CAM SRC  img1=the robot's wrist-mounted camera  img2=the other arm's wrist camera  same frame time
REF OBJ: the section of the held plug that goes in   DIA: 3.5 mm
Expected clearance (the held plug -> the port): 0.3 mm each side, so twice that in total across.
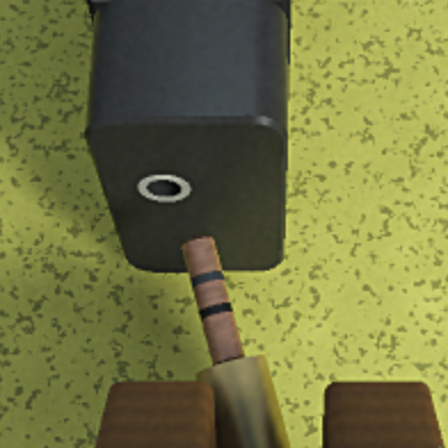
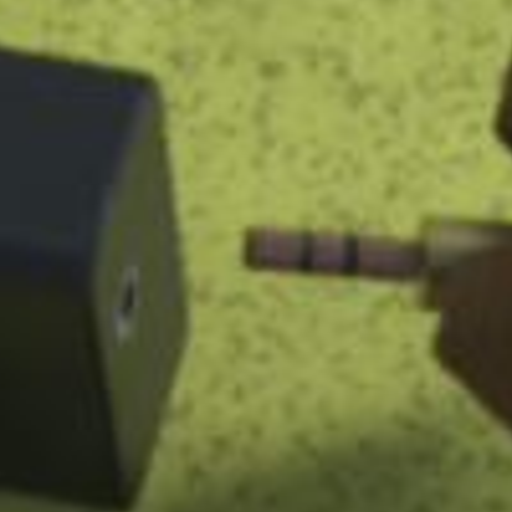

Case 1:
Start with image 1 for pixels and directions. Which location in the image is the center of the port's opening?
[164, 188]

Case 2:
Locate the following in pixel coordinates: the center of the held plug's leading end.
[196, 238]

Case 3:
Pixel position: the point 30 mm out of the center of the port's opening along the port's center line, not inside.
[153, 446]

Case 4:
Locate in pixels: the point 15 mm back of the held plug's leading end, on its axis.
[233, 374]

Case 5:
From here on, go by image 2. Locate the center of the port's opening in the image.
[128, 301]

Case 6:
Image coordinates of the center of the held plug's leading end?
[244, 247]

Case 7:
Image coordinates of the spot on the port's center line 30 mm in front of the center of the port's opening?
[501, 371]

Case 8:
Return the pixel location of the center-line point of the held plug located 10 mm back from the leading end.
[370, 257]

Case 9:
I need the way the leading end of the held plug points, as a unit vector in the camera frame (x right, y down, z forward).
[-0.98, -0.04, -0.18]

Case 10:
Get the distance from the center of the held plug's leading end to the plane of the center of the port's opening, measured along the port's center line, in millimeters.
8.6

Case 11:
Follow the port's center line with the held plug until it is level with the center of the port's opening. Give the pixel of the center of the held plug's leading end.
[137, 227]

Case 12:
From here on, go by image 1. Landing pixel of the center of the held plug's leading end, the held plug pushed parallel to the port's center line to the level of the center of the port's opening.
[198, 168]

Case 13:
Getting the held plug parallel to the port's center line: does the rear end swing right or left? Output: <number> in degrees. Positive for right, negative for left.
-16

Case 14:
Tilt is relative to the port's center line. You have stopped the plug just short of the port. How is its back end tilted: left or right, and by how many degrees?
Right, 16°

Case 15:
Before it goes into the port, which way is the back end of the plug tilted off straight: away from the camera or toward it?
The back end is tilted 11° away from the camera.

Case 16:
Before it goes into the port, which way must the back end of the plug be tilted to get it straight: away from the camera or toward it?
The back end must be tilted 11° toward the camera.

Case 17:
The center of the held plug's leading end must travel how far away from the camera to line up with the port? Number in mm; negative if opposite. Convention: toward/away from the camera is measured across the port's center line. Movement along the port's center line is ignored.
4.5

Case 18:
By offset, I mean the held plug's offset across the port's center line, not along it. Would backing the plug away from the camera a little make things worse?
No

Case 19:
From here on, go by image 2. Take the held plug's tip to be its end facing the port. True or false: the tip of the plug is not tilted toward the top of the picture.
True

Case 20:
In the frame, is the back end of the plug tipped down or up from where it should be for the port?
up
